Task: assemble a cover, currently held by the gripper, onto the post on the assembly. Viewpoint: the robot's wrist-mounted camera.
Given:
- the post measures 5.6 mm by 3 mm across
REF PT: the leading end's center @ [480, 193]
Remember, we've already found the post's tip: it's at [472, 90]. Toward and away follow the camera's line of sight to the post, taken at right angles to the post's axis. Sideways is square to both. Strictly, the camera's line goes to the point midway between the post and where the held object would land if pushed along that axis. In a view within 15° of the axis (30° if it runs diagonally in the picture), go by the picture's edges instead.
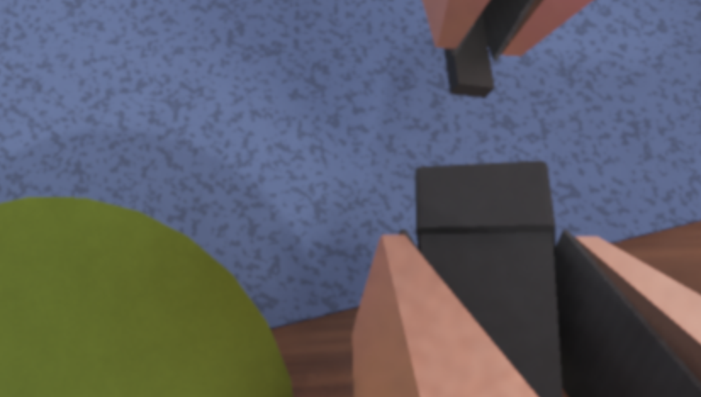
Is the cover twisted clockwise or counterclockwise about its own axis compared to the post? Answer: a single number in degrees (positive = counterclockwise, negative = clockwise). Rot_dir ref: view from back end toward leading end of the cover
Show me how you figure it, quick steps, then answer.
Across its leading end, its midline runs from [418, 195] to [546, 191]
Matched to the post, that would run from [422, 179] to [539, 207]
So it's rolled about 27° counterclockwise
So: 27
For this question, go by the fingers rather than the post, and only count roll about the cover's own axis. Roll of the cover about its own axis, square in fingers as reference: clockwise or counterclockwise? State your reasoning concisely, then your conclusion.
Across its leading end, its midline runs from [418, 195] to [546, 191]
Square in the fingers, that would run from [421, 180] to [540, 206]
So it's rolled about 24° counterclockwise
So: counterclockwise
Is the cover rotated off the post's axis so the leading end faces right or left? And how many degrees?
right, 3°
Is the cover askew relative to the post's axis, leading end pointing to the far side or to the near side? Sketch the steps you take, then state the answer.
If it were straight, the cover would be seen about 62° from end-on
It's seen about 51° from end-on
Its back end leans 62 - 51 = 11° to the near side, so its leading end points to the far side
So: far side
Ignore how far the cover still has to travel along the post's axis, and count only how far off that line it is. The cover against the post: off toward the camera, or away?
toward the camera
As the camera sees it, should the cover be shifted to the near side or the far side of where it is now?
the far side
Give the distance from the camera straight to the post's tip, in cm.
15.2 cm
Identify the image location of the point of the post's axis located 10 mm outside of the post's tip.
[480, 145]
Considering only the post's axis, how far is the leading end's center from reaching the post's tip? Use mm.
19.8 mm
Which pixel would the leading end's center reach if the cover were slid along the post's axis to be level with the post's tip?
[464, 79]
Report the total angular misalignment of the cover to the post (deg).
12°
